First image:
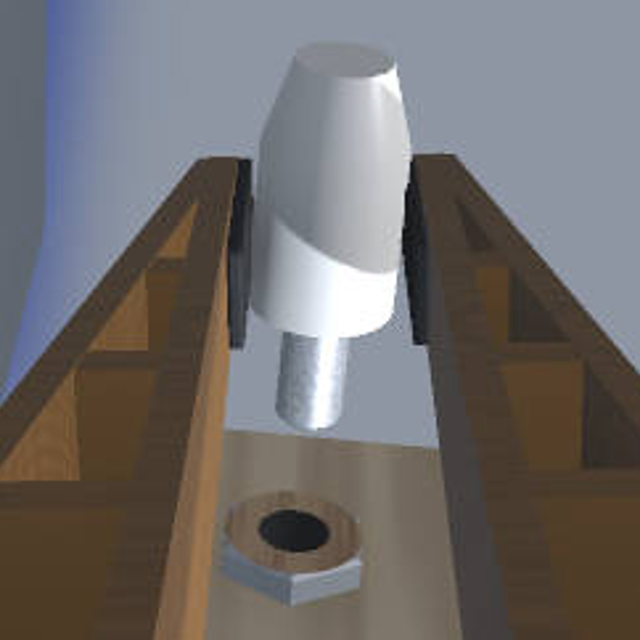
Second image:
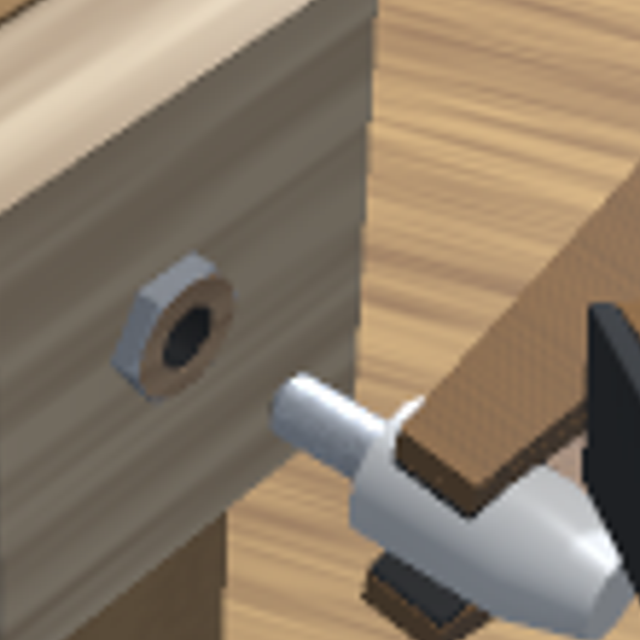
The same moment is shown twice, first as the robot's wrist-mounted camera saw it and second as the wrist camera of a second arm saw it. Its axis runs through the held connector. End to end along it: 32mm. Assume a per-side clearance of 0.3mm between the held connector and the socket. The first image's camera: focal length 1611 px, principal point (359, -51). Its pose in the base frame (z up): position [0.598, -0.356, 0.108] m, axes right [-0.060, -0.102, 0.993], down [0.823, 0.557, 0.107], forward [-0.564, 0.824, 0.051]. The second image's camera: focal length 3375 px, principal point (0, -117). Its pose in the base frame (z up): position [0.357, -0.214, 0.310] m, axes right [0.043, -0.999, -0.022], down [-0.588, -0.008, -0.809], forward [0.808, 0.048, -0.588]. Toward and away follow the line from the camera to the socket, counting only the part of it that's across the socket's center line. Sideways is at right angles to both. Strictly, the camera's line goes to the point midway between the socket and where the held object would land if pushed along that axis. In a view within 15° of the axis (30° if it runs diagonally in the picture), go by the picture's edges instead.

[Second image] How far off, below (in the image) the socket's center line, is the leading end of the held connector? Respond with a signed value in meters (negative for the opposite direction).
0.000

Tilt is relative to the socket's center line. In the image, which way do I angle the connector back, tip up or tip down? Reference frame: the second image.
Tip up

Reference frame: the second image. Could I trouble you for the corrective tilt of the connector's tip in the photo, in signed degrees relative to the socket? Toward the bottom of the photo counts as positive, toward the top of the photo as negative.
-2.0°

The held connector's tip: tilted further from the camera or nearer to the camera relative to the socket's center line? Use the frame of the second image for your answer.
Nearer

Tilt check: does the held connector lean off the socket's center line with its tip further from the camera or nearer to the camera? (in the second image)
Nearer

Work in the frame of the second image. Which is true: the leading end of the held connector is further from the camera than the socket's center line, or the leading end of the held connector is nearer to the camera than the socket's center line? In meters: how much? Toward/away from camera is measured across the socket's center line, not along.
0.000 m

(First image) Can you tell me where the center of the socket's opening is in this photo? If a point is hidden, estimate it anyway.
(293, 531)

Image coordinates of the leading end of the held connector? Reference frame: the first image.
(307, 418)

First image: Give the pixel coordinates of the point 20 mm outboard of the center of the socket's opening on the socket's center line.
(319, 313)

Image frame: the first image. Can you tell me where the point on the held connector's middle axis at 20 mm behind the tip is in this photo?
(330, 198)

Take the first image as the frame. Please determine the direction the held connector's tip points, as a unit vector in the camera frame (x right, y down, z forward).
[-0.10, 0.95, 0.28]

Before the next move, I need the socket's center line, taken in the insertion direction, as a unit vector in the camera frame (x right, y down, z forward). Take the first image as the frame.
[-0.12, 0.97, 0.23]

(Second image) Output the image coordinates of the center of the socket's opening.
(187, 337)

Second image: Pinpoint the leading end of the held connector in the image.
(283, 399)

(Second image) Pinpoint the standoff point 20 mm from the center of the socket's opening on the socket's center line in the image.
(373, 458)

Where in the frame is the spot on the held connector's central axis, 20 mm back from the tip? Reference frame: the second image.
(487, 521)

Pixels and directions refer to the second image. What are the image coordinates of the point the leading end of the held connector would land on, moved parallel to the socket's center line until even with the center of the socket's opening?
(187, 337)

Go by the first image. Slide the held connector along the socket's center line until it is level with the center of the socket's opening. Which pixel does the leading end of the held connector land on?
(294, 531)
